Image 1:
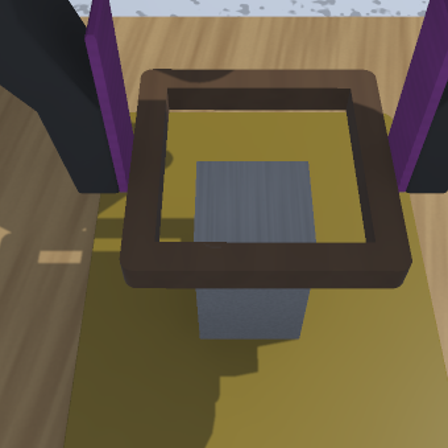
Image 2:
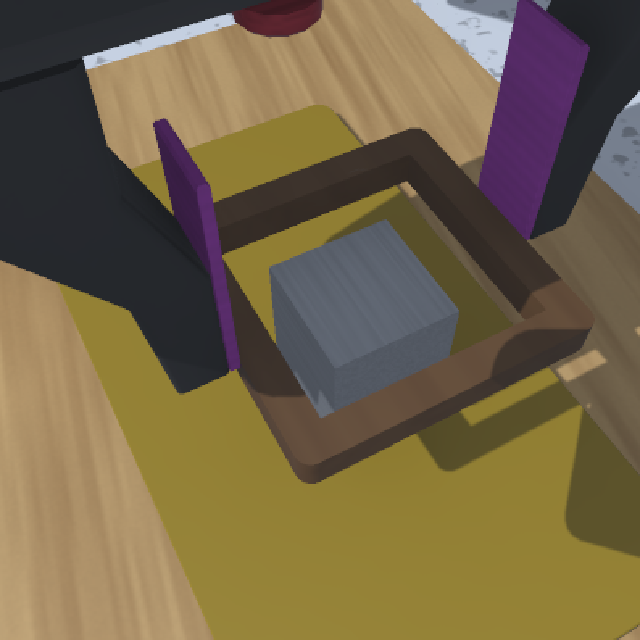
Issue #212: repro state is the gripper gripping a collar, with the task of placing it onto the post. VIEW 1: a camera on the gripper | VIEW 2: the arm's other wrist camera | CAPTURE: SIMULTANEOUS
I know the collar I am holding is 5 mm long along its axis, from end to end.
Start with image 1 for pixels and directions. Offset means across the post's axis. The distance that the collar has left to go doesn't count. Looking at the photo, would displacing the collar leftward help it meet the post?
Yes
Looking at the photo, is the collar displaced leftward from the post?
No
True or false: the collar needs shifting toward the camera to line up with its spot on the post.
True
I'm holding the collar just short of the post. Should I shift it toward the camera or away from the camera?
I should shift it toward the camera.
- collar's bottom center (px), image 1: (260, 179)
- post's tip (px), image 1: (253, 206)
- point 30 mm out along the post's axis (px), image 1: (262, 52)
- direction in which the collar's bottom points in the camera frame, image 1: [0.00, 0.58, 0.81]
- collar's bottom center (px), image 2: (369, 295)
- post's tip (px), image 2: (362, 288)
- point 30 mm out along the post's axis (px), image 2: (373, 98)
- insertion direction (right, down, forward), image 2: [0.00, 0.57, 0.82]
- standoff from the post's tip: 2.7 mm
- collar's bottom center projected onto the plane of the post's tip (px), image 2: (368, 308)
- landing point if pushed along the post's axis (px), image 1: (259, 190)
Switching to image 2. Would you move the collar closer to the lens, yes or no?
No
